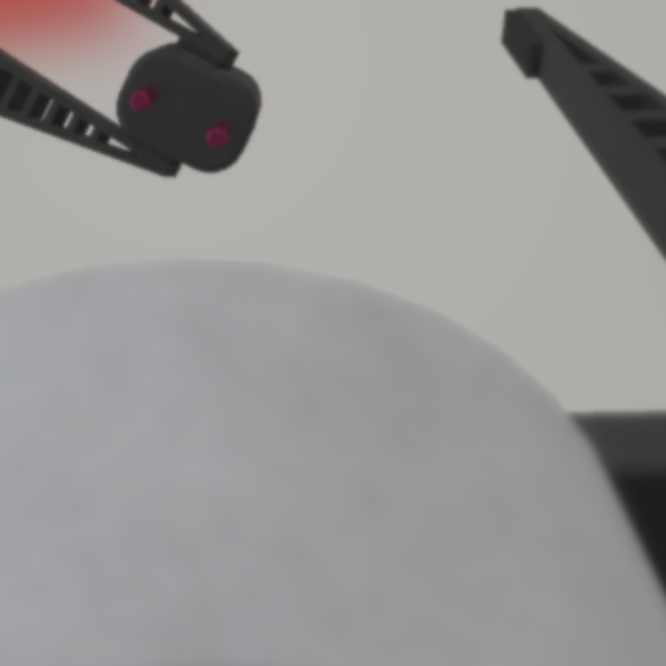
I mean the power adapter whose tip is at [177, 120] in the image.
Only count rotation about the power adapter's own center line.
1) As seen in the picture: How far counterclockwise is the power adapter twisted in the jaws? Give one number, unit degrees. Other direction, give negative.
1

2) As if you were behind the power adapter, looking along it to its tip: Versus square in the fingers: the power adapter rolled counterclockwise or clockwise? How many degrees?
clockwise, 1°
